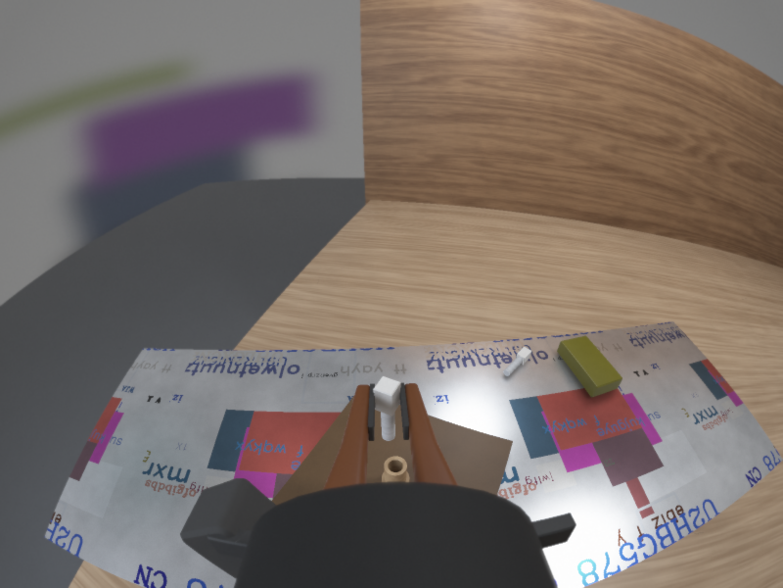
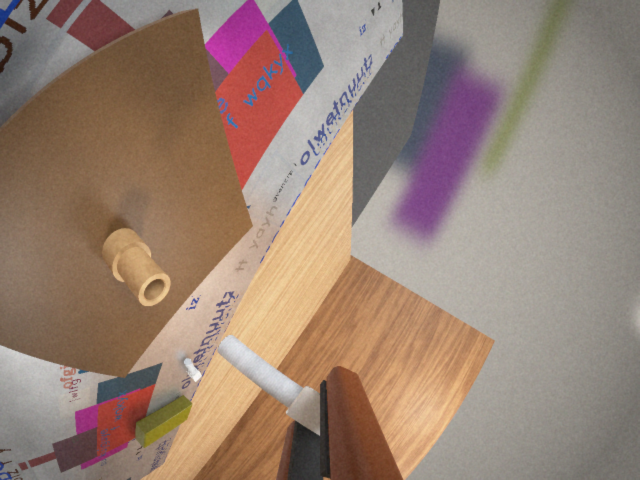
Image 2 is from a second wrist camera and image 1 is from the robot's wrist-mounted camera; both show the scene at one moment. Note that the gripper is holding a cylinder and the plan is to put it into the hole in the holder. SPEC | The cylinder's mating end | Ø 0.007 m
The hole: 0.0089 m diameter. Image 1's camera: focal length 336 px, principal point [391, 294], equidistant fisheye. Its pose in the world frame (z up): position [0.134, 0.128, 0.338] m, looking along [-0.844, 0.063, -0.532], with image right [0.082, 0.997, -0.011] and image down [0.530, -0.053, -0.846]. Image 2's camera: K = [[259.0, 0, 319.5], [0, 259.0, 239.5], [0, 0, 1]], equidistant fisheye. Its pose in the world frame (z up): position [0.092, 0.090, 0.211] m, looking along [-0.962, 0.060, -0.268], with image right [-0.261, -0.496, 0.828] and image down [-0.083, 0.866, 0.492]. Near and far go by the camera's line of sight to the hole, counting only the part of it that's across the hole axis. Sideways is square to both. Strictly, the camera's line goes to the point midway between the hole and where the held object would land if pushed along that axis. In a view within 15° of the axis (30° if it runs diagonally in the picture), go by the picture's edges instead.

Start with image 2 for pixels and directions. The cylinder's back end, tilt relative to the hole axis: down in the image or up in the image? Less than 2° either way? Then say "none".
none
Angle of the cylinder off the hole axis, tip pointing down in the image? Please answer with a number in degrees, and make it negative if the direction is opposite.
0
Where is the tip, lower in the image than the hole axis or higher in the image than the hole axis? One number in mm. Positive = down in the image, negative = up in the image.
-3.7
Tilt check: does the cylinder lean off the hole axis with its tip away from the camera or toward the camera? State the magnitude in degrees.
0°
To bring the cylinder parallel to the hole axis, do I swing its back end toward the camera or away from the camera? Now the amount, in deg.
0°
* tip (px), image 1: [388, 435]
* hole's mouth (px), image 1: [395, 465]
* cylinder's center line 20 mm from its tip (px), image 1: [387, 413]
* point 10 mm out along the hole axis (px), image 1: [395, 457]
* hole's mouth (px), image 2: [155, 290]
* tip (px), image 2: [224, 343]
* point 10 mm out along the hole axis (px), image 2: [171, 308]
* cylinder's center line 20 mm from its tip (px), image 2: [279, 386]
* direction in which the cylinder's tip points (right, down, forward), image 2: [-0.83, -0.49, 0.27]
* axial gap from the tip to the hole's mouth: 31.6 mm
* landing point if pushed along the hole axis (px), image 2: [161, 281]
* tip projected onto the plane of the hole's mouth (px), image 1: [389, 463]
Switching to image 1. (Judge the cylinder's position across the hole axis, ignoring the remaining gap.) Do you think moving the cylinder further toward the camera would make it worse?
No
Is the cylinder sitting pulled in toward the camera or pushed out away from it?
Pushed out away from the camera, 1.3 mm.
